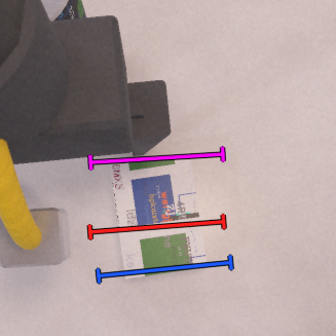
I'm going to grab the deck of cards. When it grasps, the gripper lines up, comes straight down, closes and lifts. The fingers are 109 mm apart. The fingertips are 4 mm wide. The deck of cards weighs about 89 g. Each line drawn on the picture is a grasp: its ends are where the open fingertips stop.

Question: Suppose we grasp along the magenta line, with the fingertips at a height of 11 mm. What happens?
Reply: It slips out as the fingers close.
